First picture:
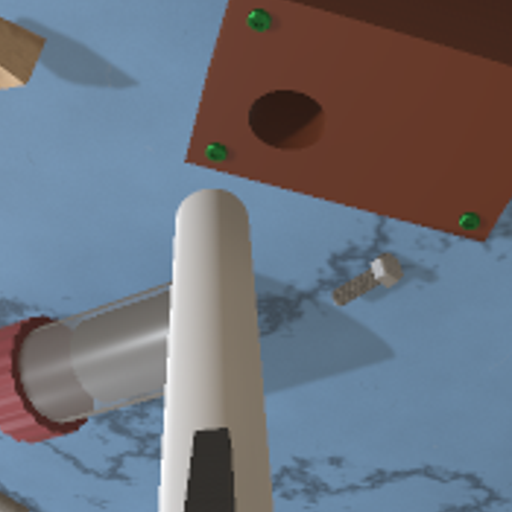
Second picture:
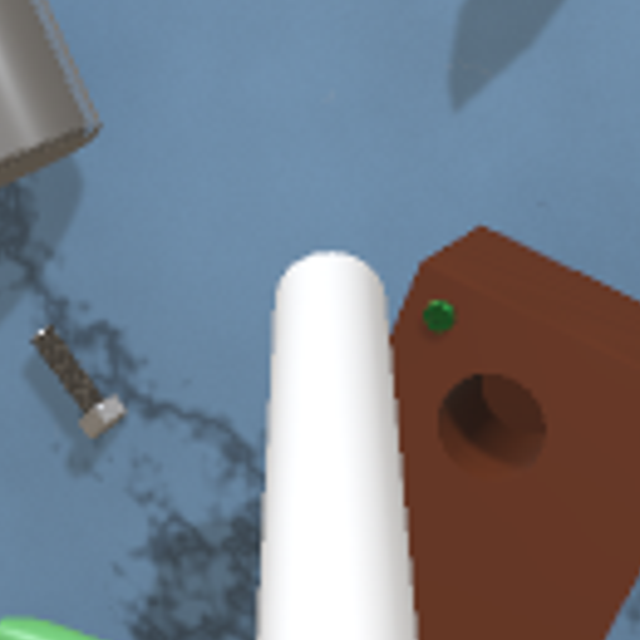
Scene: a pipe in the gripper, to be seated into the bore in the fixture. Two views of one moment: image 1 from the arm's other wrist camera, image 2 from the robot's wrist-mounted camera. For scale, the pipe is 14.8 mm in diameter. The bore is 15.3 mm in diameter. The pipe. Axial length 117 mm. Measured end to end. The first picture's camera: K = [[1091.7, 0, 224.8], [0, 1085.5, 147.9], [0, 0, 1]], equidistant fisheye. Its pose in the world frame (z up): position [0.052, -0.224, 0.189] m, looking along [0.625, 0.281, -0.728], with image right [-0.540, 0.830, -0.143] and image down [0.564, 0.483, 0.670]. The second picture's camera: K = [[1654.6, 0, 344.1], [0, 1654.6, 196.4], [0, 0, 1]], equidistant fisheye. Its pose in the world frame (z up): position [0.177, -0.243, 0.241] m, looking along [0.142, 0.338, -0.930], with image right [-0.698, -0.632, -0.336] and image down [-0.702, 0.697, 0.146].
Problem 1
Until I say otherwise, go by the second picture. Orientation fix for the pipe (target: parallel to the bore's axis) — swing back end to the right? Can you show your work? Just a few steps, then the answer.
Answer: Tip at (330, 303)
50 mm back along its center line: (334, 497)
If it were straight, that would be at (168, 399)
The difference has a component of 150.2 px to the right
At about 8.73 px/mm, that's 150.2 / 8.73 = 17.2 mm
Its back end leans asin(17.2 / 50) = 20° that way, so its tip points to the left
=> no
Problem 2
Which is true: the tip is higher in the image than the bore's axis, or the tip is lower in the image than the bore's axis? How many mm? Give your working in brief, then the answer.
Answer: Tip at (330, 303), bore at (491, 427)
Gap along the axis ≈ 6.7 mm
Pushed straight in, it lands at (347, 293)
Its miss has a component of 121.9 px toward the top of the picture
Scale that way ≈ 7.08 px/mm
Offset = 121.9 / 7.08 = 17.2 mm
=> higher, 17.2 mm
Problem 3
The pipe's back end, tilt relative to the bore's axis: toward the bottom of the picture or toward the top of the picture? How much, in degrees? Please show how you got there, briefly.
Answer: Tip at (330, 303)
50 mm back along its center line: (334, 497)
If it were straight, that would be at (168, 399)
The difference has a component of 91.8 px toward the bottom of the picture
At about 8.94 px/mm, that's 91.8 / 8.94 = 10.3 mm
Its back end leans asin(10.3 / 50) = 12° that way, so its tip points toward the top of the picture
=> down, 12°
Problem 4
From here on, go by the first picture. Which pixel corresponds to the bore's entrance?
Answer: (287, 120)
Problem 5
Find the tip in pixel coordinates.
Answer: (212, 221)
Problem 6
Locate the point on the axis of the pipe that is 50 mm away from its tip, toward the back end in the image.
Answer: (214, 349)
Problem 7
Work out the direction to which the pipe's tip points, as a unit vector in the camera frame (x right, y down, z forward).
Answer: [-0.02, -0.35, 0.93]
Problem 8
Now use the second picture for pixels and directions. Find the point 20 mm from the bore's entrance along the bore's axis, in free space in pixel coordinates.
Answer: (450, 471)
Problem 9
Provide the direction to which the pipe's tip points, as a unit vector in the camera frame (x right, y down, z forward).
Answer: [-0.02, -0.35, 0.93]
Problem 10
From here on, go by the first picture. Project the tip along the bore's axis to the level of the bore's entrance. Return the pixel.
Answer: (217, 198)
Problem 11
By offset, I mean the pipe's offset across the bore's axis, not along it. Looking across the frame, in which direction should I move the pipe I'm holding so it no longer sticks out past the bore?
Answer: To the right.
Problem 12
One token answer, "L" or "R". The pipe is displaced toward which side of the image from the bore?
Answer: L
